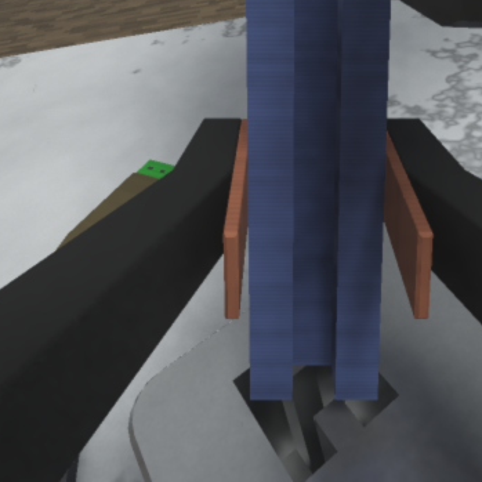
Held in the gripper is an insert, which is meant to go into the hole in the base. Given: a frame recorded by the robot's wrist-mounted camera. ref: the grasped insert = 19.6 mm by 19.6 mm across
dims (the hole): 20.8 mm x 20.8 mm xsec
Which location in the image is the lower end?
(310, 349)

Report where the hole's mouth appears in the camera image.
(312, 387)

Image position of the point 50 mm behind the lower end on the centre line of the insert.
(313, 66)

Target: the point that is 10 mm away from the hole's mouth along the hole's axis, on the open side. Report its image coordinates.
(302, 346)

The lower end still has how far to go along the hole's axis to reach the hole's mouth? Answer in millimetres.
6.6 mm

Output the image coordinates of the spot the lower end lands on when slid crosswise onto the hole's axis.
(305, 360)

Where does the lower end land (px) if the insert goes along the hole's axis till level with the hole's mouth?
(317, 375)

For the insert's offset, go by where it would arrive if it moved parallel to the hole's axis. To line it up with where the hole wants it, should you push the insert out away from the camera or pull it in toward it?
Pull in

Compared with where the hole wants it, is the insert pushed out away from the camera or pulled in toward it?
Pushed out

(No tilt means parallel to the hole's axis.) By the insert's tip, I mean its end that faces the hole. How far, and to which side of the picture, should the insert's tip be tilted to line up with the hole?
13° to the right

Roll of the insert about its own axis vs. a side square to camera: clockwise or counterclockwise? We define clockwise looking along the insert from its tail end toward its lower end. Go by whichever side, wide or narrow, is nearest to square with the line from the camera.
counterclockwise

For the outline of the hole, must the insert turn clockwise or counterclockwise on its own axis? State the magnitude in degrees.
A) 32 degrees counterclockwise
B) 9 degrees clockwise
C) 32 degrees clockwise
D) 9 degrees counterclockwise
A

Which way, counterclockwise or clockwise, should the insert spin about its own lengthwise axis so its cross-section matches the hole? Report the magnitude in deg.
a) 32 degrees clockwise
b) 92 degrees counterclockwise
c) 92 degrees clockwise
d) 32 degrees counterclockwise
d

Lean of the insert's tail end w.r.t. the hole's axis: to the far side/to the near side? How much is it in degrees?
far side, 9 degrees

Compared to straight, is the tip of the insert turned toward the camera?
Yes
